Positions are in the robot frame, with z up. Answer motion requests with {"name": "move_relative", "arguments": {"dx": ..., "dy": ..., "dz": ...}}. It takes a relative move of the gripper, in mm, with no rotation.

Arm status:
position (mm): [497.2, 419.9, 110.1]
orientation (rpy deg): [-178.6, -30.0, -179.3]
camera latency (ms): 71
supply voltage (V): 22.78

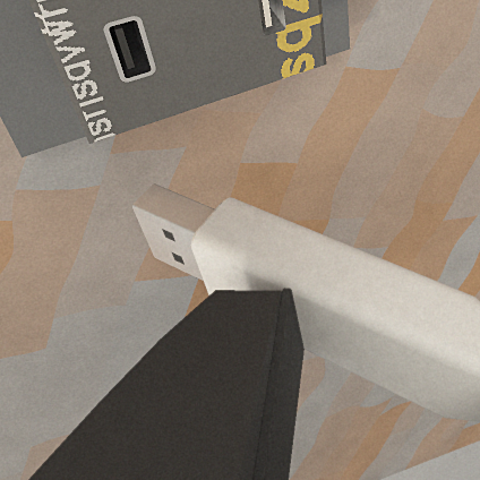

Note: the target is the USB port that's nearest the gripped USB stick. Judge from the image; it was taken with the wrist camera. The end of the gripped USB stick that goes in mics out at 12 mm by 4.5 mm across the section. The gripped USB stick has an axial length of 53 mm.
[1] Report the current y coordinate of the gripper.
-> 419.9

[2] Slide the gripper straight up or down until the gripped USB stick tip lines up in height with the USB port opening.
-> {"name": "move_relative", "arguments": {"dx": 0.0, "dy": 0.0, "dz": -44.9}}

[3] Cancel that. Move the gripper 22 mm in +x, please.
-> {"name": "move_relative", "arguments": {"dx": 22.0, "dy": 0.0, "dz": 0.0}}
